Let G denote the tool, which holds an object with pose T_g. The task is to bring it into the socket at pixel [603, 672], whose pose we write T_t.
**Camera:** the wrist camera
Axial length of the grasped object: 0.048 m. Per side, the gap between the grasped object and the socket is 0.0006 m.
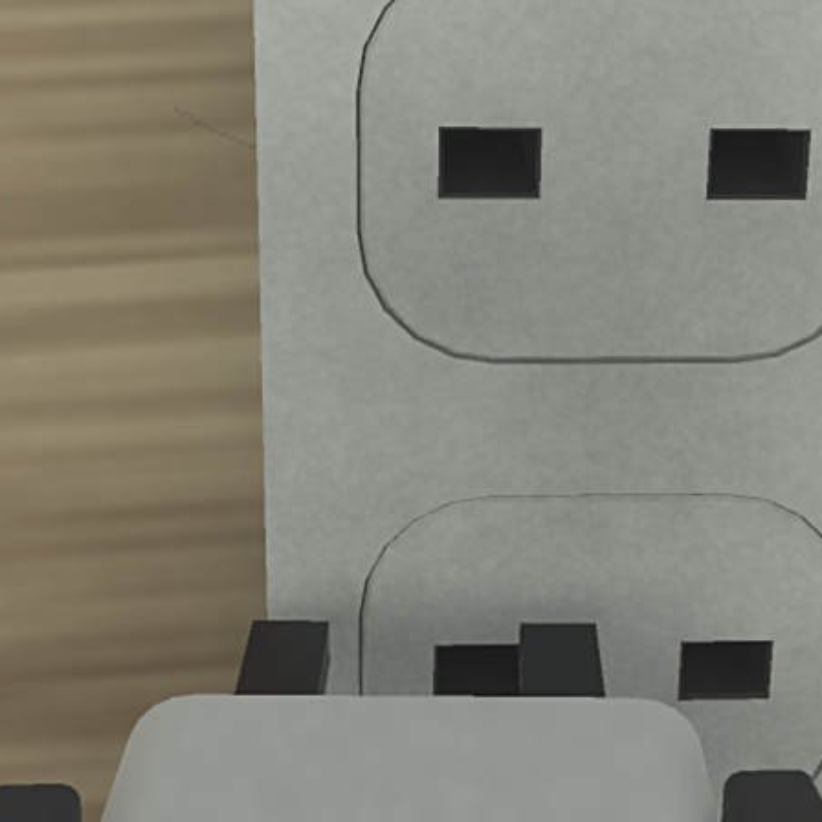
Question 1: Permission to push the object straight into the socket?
No. Tilt the object's back end 2° right, pivoting on its tip. Shift the object 15.0 mm right and 9.8 mm farther from the camera. Then slide it straight in.
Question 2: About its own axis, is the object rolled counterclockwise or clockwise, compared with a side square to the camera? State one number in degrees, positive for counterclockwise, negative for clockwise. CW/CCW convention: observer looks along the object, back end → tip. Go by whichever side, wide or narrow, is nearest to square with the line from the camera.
2
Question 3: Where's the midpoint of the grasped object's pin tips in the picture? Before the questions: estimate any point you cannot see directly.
[424, 639]
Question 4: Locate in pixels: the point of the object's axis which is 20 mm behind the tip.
[415, 795]
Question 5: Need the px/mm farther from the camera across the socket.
9.8
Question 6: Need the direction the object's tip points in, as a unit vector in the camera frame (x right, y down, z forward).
[-0.02, -0.27, 0.96]
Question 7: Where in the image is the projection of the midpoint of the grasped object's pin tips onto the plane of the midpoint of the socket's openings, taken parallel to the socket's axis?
[424, 595]
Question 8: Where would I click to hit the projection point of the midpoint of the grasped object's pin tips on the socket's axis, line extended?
[613, 719]
